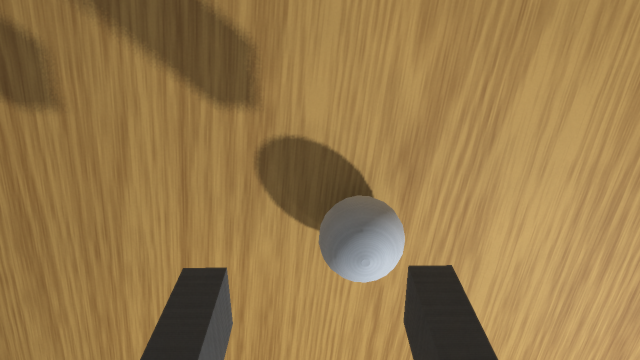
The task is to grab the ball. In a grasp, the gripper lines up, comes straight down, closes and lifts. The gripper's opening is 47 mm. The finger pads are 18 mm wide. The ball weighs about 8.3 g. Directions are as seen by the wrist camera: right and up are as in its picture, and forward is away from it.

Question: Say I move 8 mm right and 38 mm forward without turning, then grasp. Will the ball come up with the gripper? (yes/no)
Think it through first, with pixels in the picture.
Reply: Open fingertips: [274, 265] and [406, 264]
Their height above the table: 16 mm
Way in: clear.
The fingers overlap it by 14 mm from their tips.
Width at the pads: 28 mm
Once gripped, the pads press on it about 15° from head-on.
Weight: about 8.3 g
Center of mass: [361, 238], 8 mm horizontally from the middle of where it's gripped
The pads can hold that.
Answer: yes

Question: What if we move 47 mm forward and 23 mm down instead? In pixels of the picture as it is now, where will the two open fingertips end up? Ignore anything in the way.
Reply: [256, 321] and [380, 320]

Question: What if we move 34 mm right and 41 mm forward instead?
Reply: [347, 264] and [476, 263]

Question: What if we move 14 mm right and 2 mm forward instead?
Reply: [282, 292] and [454, 290]
